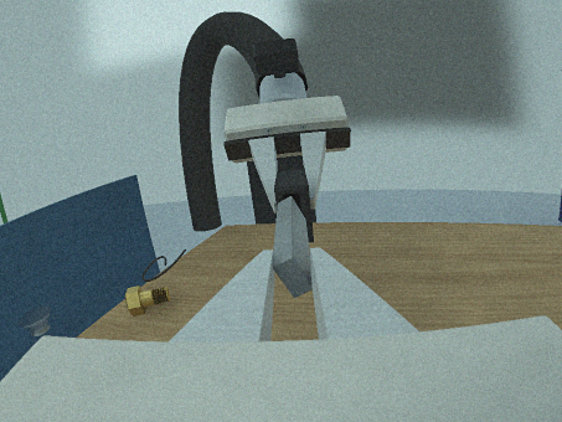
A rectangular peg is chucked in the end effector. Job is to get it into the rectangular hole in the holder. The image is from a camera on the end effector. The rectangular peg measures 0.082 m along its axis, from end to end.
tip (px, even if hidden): (291, 211)
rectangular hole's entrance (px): (292, 208)
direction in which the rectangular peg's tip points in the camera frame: [0.00, -0.49, 0.87]
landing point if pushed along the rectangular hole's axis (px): (291, 200)
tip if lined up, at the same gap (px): (292, 221)
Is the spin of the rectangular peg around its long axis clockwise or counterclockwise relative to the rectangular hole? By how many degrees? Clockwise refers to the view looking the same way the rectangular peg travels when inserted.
24° counterclockwise
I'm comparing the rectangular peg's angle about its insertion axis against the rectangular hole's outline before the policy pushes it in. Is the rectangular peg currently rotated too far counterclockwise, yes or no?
Yes.
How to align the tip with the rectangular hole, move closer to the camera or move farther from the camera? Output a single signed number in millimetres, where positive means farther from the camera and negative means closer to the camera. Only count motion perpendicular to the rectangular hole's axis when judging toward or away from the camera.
7
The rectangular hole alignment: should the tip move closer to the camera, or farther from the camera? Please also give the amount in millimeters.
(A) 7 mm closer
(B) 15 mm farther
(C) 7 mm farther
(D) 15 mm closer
C
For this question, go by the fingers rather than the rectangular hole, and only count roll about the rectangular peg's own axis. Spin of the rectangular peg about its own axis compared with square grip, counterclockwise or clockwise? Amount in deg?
28° counterclockwise
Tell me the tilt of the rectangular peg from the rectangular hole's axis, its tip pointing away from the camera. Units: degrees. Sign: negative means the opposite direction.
-3
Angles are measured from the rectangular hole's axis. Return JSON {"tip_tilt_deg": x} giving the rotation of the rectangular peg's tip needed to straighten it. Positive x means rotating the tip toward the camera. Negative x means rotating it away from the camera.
{"tip_tilt_deg": -3}
